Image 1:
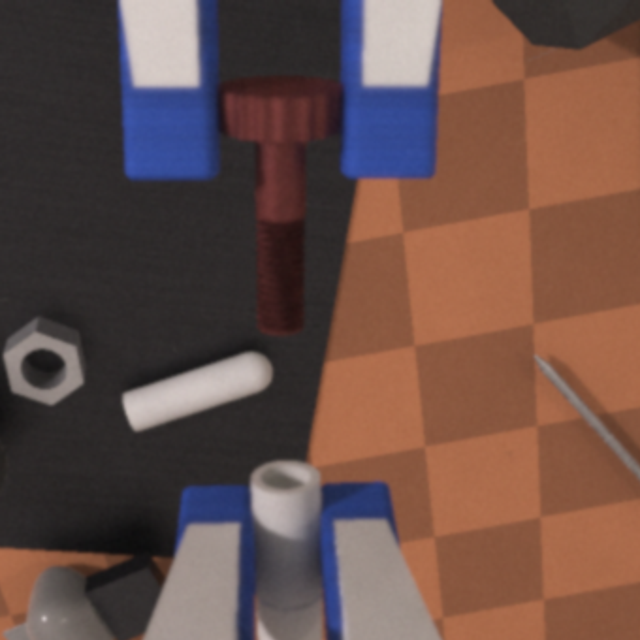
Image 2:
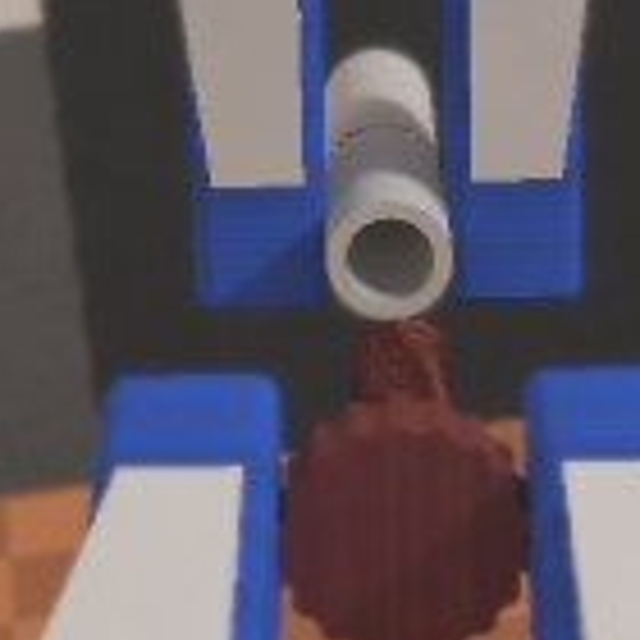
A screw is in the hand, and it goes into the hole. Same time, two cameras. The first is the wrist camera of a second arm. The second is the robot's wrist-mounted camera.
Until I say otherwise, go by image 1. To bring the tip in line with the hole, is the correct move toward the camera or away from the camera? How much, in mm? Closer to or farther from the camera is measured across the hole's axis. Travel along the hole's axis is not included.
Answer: 1 mm away

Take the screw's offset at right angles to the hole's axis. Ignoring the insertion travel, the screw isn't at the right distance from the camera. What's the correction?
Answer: Move it farther from the camera.

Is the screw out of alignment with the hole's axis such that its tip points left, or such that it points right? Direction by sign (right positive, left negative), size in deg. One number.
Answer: -2

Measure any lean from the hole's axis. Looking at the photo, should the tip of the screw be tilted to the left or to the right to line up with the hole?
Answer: To the right.
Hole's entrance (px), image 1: [285, 477]
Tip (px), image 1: [280, 327]
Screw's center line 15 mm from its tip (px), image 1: [280, 206]
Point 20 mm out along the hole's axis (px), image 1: [281, 336]
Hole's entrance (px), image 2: [389, 260]
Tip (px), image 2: [400, 357]
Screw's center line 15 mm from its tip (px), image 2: [402, 449]
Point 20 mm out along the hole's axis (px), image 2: [398, 367]
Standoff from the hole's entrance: 22 mm
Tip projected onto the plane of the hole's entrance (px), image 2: [390, 241]
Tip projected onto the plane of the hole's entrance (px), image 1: [285, 482]
